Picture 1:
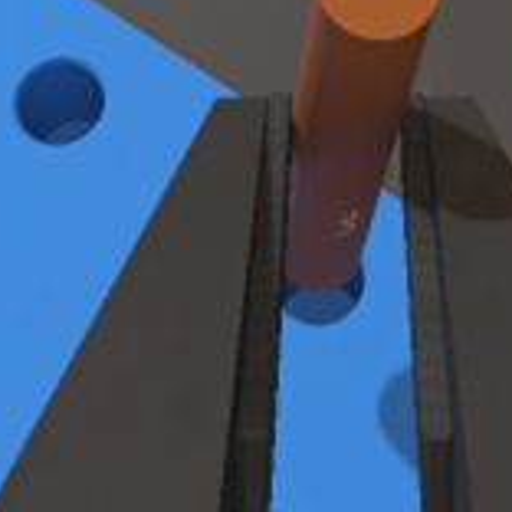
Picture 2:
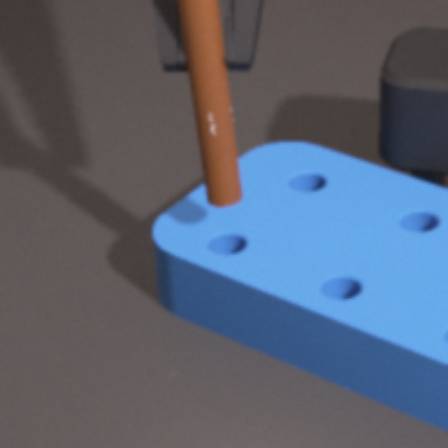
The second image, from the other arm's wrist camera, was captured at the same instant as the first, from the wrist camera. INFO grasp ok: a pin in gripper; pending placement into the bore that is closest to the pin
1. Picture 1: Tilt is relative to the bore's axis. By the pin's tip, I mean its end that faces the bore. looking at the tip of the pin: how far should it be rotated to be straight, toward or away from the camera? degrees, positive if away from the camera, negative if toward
-3°
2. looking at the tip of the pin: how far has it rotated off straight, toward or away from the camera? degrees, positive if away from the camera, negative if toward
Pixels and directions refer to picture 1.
+3°
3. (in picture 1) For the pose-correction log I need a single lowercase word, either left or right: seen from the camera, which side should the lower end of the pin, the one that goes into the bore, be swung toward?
right
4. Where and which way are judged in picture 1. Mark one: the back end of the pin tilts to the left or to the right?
right
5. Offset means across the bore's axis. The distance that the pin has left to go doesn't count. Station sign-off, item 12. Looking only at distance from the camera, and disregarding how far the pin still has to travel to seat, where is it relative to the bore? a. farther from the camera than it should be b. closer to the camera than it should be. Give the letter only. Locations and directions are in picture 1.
b
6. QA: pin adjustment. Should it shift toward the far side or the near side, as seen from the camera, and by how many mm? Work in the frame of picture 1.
Far side, 0.8 mm
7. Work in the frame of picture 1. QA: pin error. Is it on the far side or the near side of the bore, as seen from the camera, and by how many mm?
Near side, 0.8 mm
